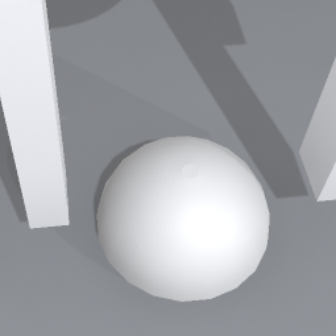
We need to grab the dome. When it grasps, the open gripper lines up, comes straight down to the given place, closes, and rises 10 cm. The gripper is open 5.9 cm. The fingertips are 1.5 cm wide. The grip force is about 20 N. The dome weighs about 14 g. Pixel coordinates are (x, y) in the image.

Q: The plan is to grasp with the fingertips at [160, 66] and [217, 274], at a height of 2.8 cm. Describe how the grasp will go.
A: The fingers miss it, and close on air.
